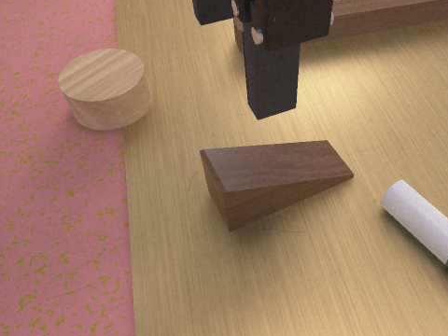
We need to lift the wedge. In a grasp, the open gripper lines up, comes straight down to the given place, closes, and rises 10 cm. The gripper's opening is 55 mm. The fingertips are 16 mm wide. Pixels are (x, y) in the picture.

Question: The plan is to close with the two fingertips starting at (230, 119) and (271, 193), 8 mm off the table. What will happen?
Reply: A finger hits the wedge on the way in.
